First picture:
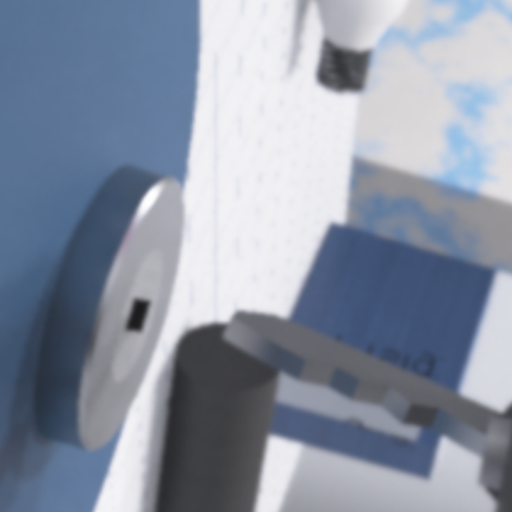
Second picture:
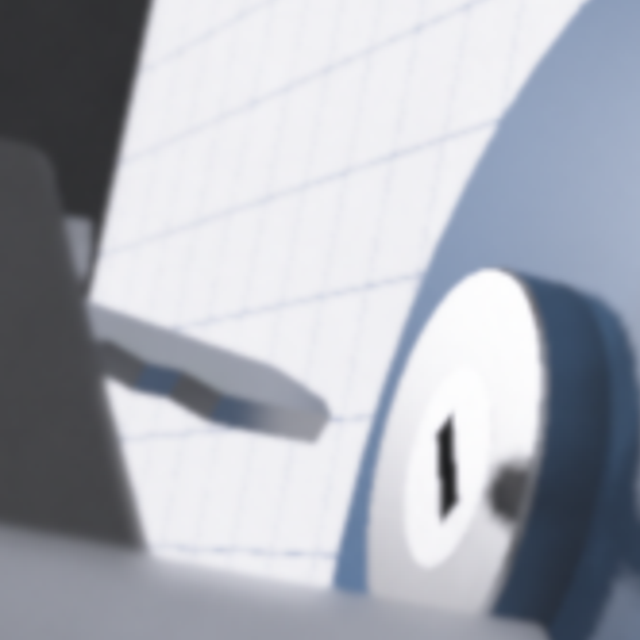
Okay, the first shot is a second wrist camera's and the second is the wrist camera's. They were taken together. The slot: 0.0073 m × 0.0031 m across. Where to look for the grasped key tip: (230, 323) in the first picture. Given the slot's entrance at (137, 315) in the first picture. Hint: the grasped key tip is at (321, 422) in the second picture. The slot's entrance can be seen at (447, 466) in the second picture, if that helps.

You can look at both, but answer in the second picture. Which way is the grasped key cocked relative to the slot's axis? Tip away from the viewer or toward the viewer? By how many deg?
6° away
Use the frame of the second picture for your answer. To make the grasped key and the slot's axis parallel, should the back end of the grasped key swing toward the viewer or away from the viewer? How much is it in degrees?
6° away
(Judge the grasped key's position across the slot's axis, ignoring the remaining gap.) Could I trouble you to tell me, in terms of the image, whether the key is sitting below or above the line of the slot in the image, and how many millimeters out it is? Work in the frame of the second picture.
Above, 0.8 mm
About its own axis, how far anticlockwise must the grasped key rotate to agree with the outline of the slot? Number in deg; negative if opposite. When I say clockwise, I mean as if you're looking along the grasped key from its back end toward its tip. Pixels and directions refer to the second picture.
-24
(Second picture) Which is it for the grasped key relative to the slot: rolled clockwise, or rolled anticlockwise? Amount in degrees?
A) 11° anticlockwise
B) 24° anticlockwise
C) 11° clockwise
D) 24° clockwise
B
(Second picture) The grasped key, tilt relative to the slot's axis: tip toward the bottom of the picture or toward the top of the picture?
down
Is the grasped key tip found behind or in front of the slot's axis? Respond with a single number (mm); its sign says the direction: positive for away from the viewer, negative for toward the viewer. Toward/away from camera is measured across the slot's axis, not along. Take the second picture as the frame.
+2.6
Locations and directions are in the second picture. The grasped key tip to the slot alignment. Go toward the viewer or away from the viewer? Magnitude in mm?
2.6 mm toward
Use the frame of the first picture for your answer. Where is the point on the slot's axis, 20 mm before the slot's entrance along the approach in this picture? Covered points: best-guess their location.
(353, 377)
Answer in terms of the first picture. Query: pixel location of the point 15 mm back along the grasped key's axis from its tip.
(381, 388)
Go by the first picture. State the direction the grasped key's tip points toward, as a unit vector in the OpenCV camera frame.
[-0.91, -0.40, -0.08]
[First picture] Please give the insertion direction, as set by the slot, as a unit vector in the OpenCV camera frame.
[-0.96, -0.28, -0.08]
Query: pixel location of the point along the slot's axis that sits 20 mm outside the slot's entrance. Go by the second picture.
(141, 391)
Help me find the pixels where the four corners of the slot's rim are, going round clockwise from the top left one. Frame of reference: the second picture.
(455, 405), (461, 503), (439, 529), (434, 432)
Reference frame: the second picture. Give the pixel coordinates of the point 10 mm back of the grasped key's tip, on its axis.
(178, 372)
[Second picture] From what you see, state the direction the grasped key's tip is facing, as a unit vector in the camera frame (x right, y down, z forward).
[0.91, 0.34, 0.23]
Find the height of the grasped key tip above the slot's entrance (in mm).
7.7
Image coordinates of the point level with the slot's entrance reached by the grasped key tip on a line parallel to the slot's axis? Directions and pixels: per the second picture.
(435, 450)
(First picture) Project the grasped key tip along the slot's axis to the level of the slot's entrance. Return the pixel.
(148, 299)
